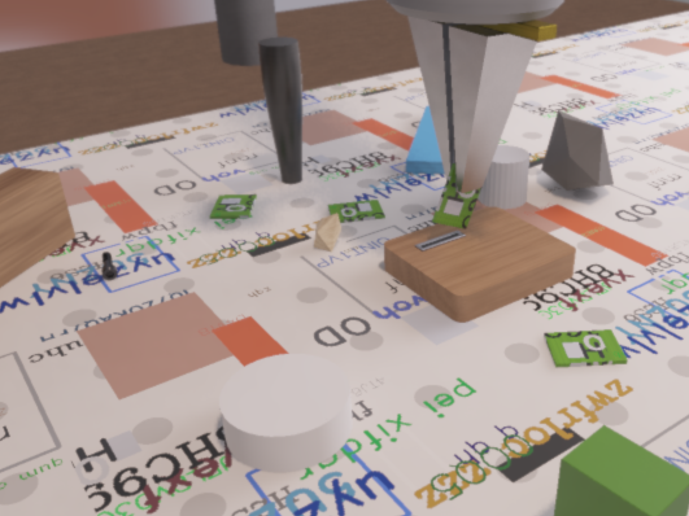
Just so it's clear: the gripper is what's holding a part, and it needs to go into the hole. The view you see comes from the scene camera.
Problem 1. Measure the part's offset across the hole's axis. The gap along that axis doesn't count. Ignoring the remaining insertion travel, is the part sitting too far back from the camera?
Yes.
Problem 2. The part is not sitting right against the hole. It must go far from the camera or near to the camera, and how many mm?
Near to the camera, by 4.1 mm.
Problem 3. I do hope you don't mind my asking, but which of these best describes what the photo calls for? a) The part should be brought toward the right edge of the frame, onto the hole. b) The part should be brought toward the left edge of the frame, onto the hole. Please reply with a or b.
b
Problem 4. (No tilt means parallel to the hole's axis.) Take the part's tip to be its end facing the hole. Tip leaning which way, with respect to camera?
Toward the camera.
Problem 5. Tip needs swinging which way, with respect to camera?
Away from the camera.
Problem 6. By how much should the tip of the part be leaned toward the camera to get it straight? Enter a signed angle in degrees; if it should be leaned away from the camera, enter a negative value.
-17°
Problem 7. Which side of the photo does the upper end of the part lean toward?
The right.
